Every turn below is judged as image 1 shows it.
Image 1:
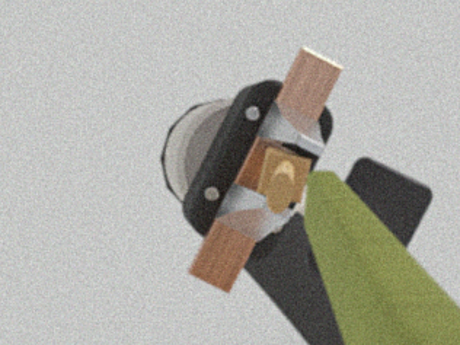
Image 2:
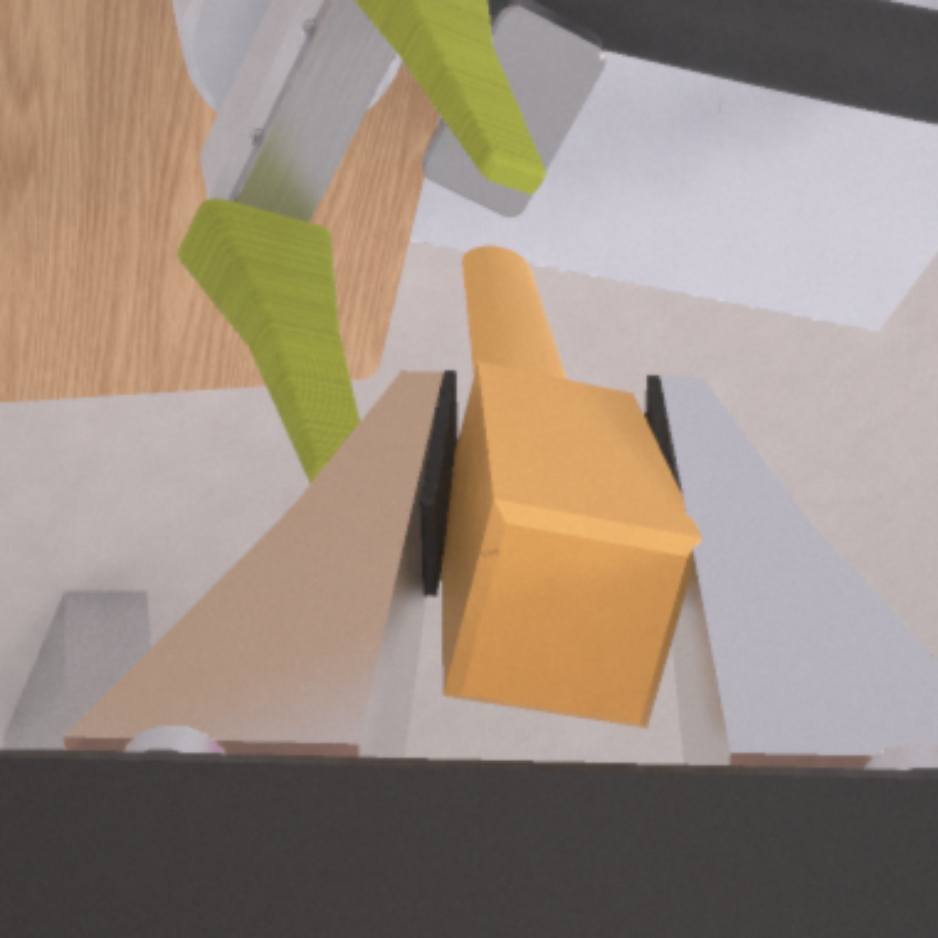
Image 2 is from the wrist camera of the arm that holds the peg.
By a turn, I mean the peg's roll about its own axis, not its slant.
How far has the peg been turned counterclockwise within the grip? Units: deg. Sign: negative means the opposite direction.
+13
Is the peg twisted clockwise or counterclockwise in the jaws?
Counterclockwise
